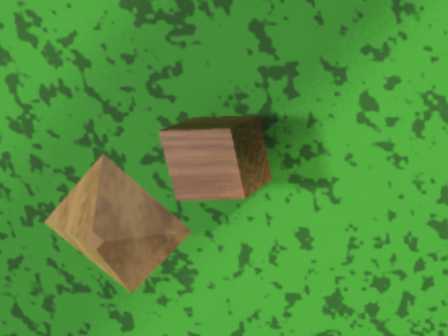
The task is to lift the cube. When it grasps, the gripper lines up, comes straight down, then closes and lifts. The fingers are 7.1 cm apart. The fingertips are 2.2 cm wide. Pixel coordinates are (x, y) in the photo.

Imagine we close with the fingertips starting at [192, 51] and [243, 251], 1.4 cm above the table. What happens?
It's held firmly, and lifts cleanly.
